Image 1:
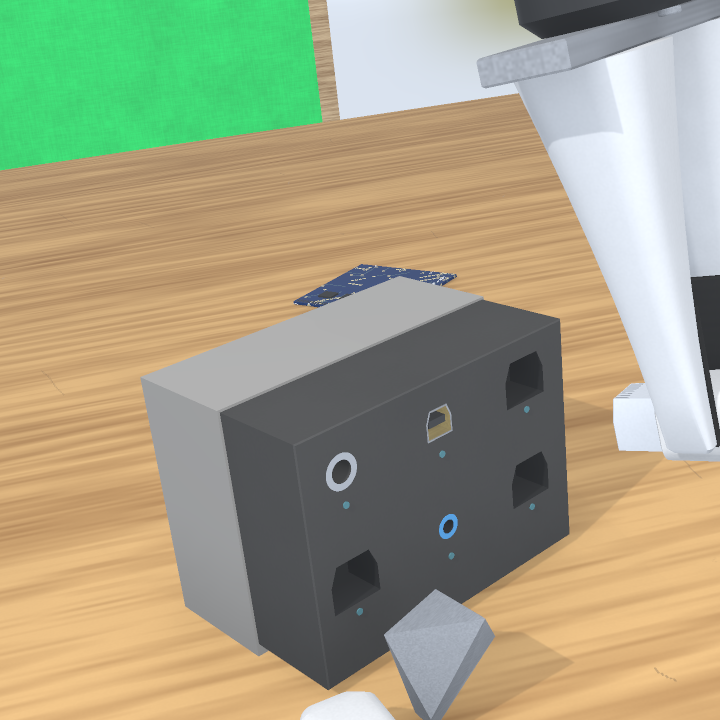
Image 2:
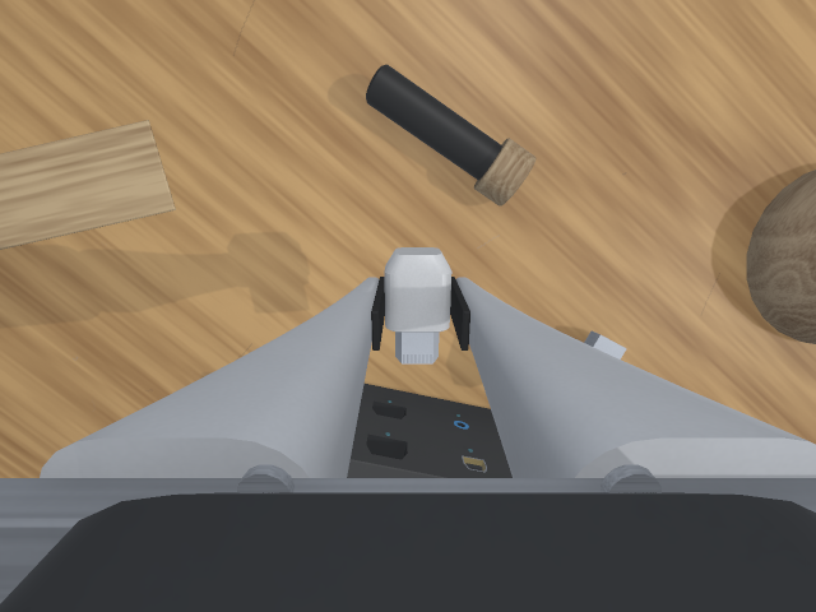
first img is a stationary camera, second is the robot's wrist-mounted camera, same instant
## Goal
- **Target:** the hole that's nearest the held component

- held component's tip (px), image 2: [416, 355]
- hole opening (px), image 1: [524, 379]
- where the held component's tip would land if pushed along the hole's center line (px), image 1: [517, 381]
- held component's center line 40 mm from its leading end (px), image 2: [417, 251]
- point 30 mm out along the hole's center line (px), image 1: [607, 404]
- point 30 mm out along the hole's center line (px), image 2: [403, 375]
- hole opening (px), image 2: [387, 447]
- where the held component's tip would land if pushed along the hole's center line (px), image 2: [395, 449]
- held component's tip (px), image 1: [626, 414]
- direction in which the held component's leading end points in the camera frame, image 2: [0.00, 0.95, 0.32]
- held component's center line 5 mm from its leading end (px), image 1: [643, 414]

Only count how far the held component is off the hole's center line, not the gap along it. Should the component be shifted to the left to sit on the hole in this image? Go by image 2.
Yes

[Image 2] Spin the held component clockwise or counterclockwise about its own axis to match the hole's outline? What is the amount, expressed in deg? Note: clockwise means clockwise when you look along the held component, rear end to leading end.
0 deg

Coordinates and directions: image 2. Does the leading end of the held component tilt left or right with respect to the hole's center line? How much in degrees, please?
right, 11 deg

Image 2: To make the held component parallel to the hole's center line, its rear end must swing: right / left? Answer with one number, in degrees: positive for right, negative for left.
11

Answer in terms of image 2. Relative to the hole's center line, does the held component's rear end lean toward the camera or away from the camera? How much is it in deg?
toward, 12 deg

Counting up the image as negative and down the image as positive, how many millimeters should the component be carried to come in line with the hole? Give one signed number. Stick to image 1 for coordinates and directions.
-1.2 mm
